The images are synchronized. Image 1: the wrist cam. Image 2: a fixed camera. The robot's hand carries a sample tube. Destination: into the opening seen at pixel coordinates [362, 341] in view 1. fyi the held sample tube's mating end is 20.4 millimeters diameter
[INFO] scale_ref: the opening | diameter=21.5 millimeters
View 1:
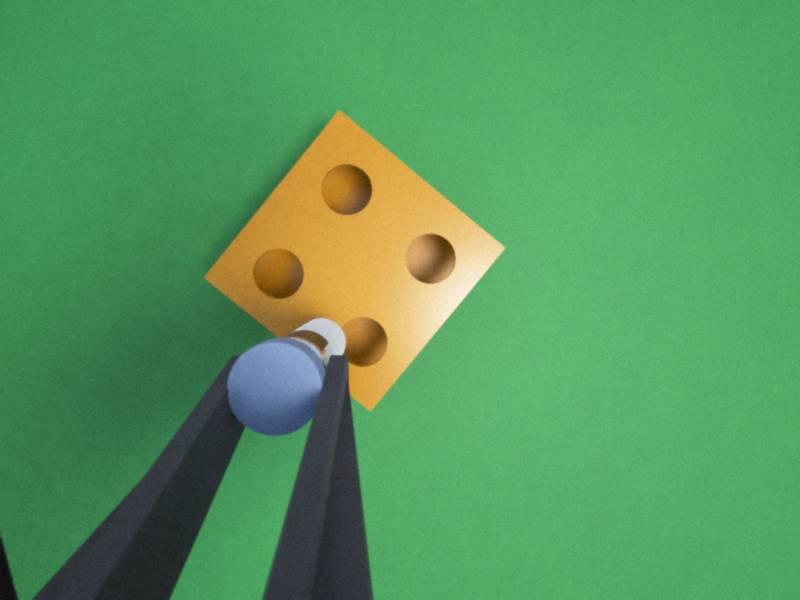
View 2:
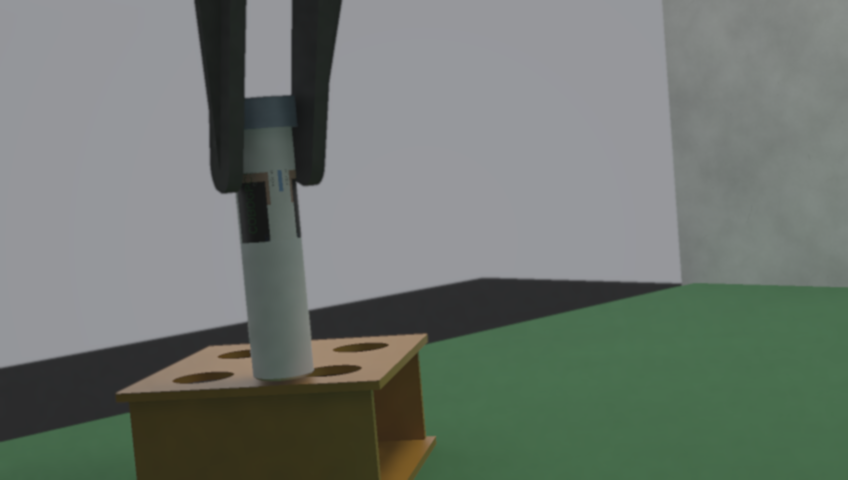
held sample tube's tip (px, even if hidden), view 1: x=321, y=341
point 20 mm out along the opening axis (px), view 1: x=359, y=348
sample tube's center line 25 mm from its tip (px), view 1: x=313, y=350
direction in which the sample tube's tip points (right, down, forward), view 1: [-0.02, -0.05, 1.00]
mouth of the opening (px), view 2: x=330, y=370
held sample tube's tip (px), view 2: x=283, y=375
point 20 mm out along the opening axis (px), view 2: x=325, y=312
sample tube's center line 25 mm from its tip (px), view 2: x=276, y=301
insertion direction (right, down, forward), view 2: [0.08, 0.99, 0.07]
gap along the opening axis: 1 mm
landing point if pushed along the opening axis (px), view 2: x=284, y=379
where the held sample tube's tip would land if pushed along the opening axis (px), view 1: x=322, y=341
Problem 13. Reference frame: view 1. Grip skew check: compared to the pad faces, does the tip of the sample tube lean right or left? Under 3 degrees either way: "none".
none
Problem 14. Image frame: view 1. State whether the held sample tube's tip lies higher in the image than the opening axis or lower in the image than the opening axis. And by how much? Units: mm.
0 mm
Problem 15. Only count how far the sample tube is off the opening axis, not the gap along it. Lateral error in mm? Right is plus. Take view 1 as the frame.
-17 mm
